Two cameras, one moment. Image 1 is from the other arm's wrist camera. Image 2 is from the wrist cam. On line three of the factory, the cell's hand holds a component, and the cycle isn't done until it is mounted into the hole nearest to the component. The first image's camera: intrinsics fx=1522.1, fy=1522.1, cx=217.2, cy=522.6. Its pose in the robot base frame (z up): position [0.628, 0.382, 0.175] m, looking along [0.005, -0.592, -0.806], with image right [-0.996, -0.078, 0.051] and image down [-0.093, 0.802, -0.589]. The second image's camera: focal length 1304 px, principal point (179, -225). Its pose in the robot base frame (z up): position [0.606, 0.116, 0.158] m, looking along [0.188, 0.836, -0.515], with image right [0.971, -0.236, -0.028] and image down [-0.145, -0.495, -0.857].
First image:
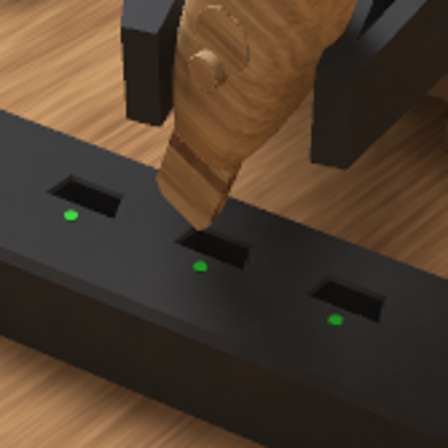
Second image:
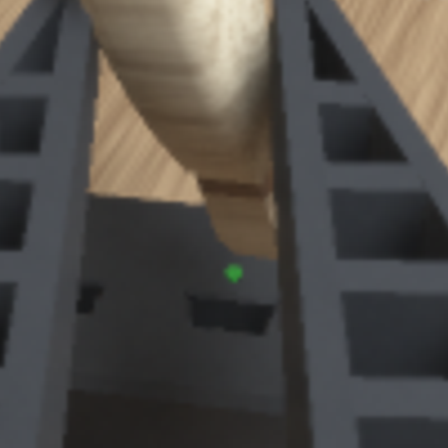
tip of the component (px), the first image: (186, 208)
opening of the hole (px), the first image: (217, 245)
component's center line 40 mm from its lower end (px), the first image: (267, 8)
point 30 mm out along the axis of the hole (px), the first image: (229, 77)
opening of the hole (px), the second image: (229, 312)
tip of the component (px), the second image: (261, 247)
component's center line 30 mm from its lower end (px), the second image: (193, 54)
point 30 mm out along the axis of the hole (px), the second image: (226, 139)
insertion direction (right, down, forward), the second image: [0.03, 0.86, 0.51]
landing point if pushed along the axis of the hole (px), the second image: (261, 292)
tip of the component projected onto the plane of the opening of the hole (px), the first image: (184, 250)

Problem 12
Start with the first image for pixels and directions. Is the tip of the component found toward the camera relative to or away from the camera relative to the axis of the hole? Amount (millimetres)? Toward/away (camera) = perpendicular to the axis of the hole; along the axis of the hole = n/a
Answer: toward, 1.6 mm

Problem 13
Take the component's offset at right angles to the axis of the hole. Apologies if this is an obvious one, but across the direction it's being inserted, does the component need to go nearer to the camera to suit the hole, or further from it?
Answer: further

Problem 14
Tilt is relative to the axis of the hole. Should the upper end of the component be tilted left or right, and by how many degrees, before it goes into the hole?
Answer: Left, 12 degrees

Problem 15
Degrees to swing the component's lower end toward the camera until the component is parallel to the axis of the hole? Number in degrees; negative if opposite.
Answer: 10

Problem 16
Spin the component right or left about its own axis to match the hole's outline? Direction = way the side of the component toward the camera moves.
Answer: right
